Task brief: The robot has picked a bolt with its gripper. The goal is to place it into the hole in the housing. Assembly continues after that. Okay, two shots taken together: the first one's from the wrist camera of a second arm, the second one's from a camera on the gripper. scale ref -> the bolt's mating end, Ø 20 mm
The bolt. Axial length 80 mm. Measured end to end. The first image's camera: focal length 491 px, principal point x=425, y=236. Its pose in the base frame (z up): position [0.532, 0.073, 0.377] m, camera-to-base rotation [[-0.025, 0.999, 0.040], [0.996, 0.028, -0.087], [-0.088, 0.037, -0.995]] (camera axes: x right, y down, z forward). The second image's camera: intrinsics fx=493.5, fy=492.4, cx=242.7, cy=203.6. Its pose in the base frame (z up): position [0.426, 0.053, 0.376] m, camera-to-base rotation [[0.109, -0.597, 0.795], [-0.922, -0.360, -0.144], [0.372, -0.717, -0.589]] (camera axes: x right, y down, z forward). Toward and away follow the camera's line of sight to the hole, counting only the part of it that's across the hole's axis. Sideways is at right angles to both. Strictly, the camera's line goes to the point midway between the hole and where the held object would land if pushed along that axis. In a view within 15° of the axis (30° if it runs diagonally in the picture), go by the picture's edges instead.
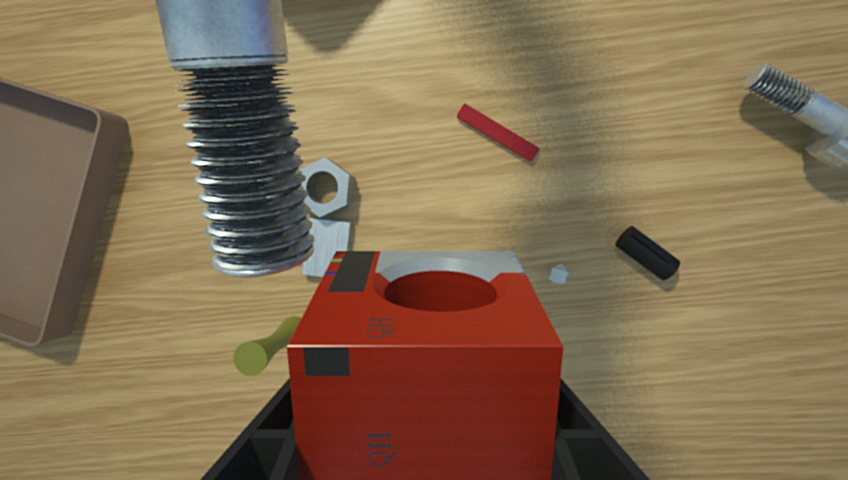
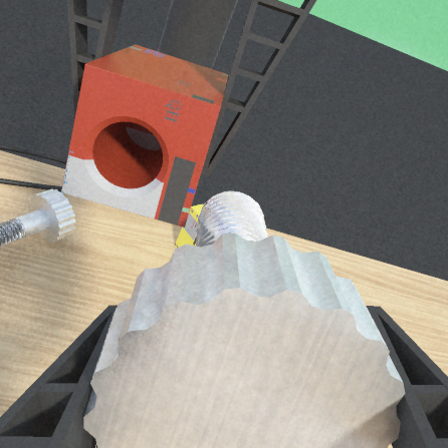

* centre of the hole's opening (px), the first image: x=440, y=281
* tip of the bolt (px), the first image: x=265, y=257
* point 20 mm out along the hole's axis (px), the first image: x=441, y=171
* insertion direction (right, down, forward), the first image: [0.00, 0.95, 0.31]
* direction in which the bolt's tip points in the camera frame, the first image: [0.05, 0.94, 0.35]
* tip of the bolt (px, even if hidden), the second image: x=230, y=220
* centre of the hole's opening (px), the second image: x=126, y=158
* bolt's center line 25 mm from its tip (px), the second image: x=233, y=258
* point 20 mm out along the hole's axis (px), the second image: x=108, y=181
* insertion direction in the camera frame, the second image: [0.00, -0.38, 0.92]
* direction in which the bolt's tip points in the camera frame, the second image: [-0.05, -0.36, 0.93]
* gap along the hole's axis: 1 mm
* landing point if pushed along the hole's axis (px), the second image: x=230, y=219
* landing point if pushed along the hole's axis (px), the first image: x=266, y=262
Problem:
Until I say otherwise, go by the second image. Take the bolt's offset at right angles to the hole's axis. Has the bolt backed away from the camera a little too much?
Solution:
Yes
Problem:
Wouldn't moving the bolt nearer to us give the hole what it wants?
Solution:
Yes
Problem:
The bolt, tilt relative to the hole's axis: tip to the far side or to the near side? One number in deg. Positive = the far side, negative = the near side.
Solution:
3
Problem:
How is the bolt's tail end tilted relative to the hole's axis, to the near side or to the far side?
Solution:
near side
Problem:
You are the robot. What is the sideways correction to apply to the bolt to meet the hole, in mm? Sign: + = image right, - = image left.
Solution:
-35 mm
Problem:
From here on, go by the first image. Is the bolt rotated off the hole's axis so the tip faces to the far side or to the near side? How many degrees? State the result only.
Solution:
2 deg to the far side
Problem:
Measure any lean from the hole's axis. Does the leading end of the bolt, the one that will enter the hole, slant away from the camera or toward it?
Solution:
away
